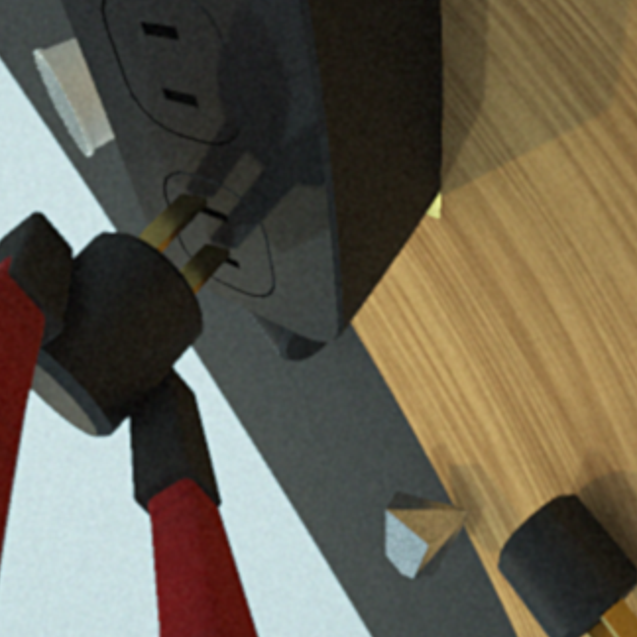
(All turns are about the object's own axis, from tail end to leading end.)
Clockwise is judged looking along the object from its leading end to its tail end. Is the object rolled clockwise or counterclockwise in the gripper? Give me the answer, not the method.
counterclockwise
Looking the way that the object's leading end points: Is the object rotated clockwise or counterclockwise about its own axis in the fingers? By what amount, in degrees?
clockwise, 20.7°
